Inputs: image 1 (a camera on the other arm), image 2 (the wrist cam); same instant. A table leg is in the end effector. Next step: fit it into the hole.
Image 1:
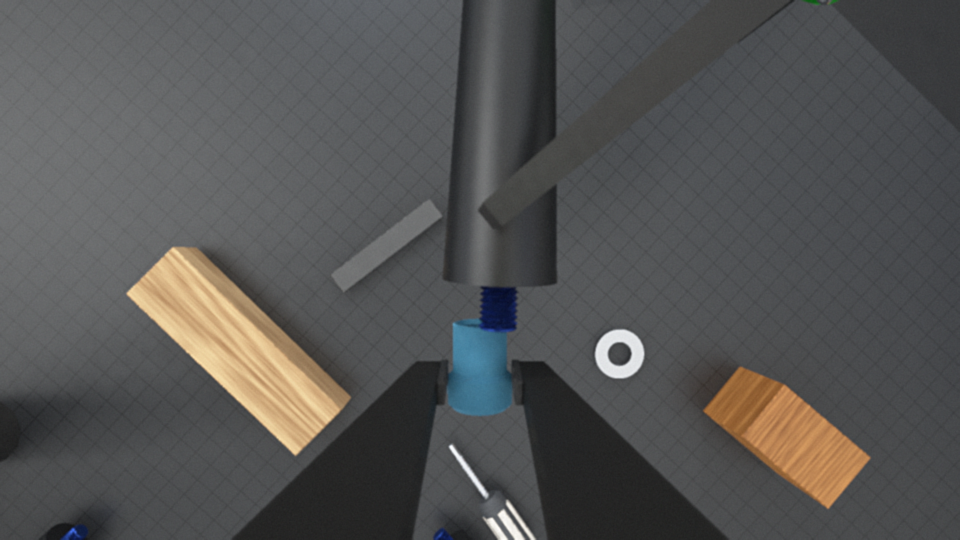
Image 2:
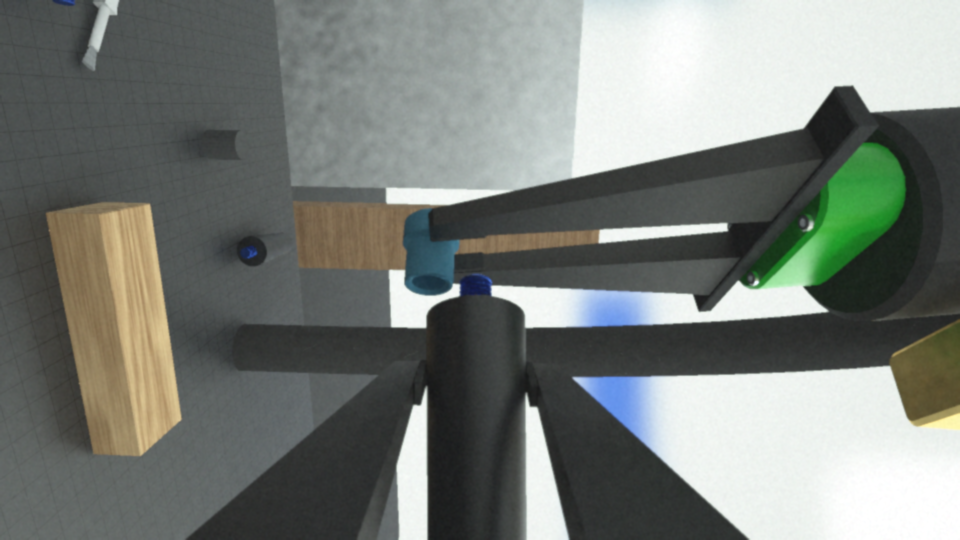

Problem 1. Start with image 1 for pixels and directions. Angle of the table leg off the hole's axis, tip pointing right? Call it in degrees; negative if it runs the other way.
-2
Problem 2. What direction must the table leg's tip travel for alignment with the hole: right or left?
Left
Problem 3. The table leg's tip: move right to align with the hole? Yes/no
No
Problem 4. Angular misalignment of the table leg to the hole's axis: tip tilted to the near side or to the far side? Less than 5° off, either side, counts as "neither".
neither
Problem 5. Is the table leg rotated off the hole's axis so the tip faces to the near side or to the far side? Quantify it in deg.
1° to the far side
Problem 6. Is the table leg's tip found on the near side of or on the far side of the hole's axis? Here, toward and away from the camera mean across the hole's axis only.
Near side
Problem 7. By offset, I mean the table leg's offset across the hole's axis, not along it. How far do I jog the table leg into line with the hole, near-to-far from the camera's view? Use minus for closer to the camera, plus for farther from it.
+14.5 mm
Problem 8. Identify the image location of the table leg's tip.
(497, 328)
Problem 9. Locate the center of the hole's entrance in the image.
(480, 322)
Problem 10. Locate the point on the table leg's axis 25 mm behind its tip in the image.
(501, 229)
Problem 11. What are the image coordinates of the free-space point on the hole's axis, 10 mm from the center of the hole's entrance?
(480, 287)
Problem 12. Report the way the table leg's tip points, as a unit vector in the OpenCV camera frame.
[-0.03, 1.00, 0.09]
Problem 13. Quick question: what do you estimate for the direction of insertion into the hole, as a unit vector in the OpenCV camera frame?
[0.00, 1.00, 0.07]
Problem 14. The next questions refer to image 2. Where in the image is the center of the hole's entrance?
(428, 285)
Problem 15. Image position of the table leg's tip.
(475, 281)
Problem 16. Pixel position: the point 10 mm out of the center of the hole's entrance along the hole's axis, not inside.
(426, 314)
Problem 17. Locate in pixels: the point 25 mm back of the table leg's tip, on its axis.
(476, 359)
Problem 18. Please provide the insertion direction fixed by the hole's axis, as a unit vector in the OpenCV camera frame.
[0.01, -0.87, 0.50]
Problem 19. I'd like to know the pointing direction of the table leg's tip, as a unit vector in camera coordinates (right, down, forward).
[-0.01, -0.85, 0.52]
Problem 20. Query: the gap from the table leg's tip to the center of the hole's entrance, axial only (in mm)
1.0
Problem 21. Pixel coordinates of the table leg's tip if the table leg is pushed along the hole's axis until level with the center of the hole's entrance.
(475, 279)
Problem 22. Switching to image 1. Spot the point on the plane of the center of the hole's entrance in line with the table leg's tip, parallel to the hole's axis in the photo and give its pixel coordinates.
(497, 332)
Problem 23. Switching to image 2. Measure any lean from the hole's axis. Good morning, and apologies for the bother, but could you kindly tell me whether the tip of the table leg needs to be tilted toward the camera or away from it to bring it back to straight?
Toward
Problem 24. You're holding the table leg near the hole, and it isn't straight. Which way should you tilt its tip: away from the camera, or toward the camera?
toward
